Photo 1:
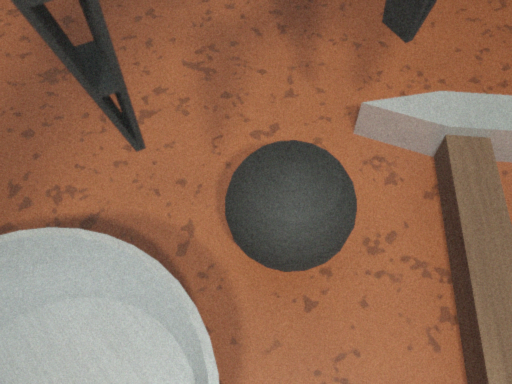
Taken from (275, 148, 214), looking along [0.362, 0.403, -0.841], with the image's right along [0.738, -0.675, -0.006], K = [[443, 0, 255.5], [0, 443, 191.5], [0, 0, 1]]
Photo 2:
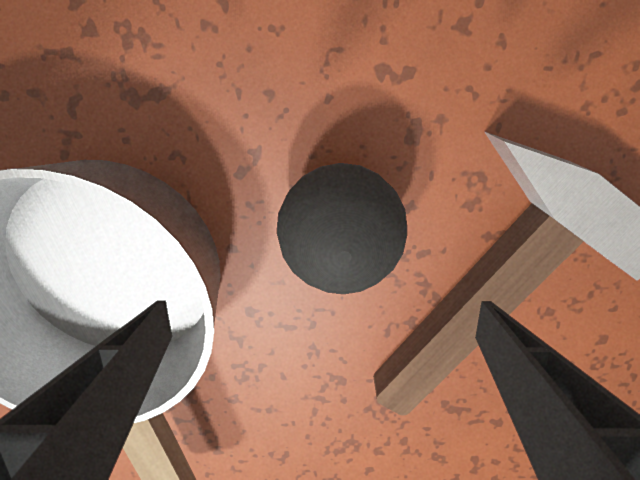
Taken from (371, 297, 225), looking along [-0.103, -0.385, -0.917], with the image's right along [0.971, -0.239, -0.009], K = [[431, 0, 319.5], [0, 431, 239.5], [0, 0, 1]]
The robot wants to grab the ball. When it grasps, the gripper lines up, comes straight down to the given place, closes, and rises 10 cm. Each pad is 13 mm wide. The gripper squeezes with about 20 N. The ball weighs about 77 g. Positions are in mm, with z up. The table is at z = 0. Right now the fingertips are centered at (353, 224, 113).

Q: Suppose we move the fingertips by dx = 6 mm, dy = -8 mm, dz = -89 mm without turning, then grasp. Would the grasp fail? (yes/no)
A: no

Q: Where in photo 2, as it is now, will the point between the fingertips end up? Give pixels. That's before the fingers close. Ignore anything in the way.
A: (338, 228)
